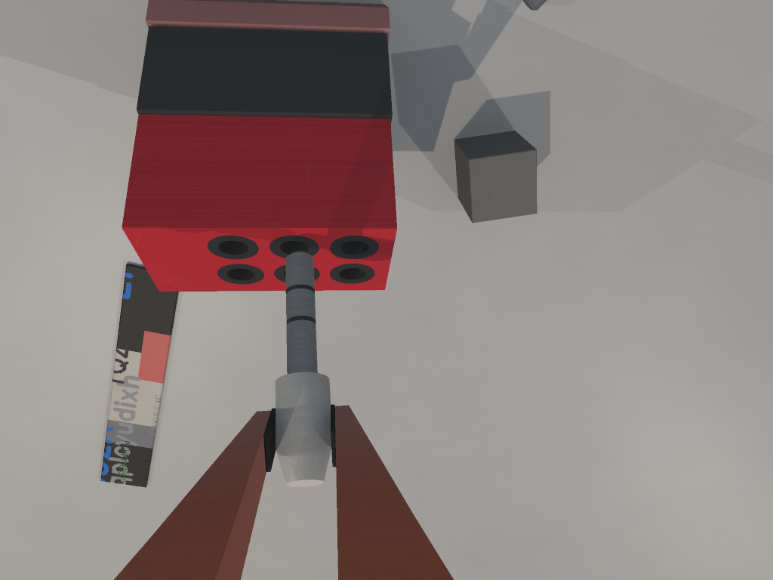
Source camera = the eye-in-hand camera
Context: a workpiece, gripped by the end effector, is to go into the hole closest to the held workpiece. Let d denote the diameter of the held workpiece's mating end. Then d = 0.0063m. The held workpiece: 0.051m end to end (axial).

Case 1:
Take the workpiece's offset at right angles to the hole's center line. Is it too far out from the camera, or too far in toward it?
Too far in toward the camera, 4.7 mm.
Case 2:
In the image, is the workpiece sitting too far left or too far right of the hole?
Right
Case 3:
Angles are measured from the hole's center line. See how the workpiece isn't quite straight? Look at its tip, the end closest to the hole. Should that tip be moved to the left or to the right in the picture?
Right
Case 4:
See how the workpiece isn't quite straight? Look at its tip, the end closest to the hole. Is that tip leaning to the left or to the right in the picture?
Left
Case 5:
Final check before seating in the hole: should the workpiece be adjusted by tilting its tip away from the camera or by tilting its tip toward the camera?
It should be adjusted by tilting its tip 2.4° toward the camera.
